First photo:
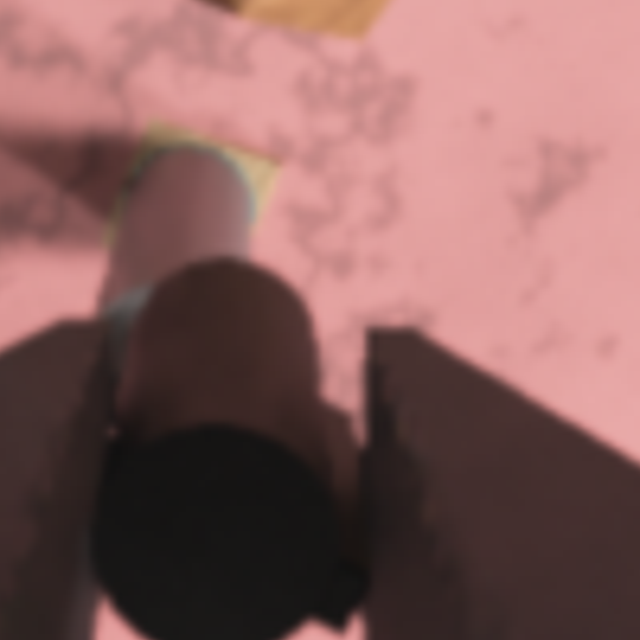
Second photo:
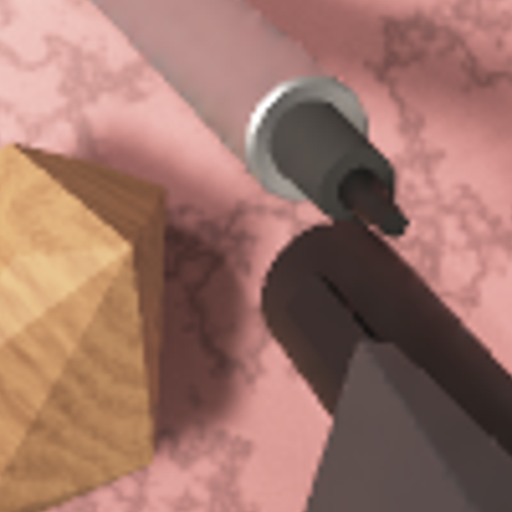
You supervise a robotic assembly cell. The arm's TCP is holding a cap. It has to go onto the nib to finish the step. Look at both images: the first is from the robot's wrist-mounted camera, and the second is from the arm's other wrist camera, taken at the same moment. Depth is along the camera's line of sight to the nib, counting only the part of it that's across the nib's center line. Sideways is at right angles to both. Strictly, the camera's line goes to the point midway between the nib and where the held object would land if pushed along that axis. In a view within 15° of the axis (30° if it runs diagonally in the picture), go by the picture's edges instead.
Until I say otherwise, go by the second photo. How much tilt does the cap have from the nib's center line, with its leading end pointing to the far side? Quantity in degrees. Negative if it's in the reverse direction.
0

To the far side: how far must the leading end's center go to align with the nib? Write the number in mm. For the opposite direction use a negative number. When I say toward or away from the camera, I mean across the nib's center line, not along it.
0

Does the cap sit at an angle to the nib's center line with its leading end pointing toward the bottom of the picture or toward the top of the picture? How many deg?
0 degrees
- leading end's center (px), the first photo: [224, 349]
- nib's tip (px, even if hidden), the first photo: [153, 437]
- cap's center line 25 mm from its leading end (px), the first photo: [220, 428]
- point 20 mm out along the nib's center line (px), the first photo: [142, 507]
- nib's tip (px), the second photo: [395, 225]
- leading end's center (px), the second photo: [329, 289]
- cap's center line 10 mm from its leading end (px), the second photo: [367, 334]
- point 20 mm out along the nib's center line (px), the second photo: [481, 313]
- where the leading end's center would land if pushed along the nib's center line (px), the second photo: [328, 287]
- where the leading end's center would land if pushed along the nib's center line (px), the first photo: [224, 347]

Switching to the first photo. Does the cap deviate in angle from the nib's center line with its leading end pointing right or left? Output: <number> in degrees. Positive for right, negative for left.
0
